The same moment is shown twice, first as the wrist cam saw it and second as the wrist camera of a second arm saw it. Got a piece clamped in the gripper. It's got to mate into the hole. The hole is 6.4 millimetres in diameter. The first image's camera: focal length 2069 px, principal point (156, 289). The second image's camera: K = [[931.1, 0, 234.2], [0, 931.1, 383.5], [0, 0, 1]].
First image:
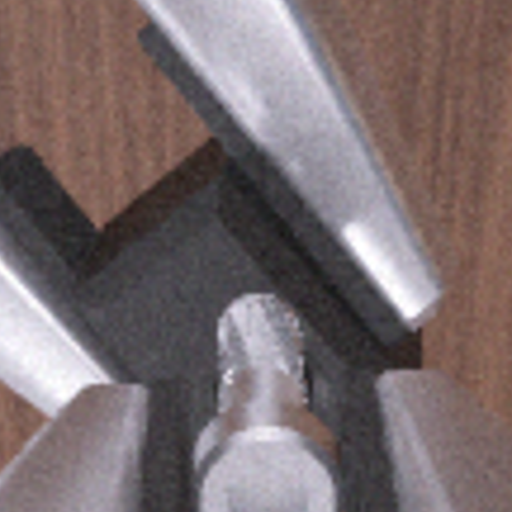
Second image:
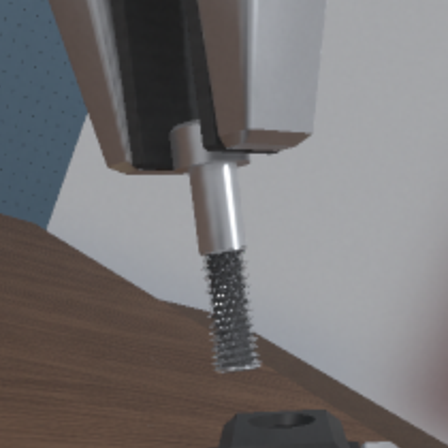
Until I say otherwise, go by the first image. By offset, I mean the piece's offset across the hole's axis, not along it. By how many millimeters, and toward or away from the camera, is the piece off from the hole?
7.9 mm toward the camera.
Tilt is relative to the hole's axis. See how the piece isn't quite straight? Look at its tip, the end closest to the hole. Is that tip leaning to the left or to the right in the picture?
Left
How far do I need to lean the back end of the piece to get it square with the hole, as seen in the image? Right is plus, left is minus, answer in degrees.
-5°
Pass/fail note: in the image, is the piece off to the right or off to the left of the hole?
Off to the left
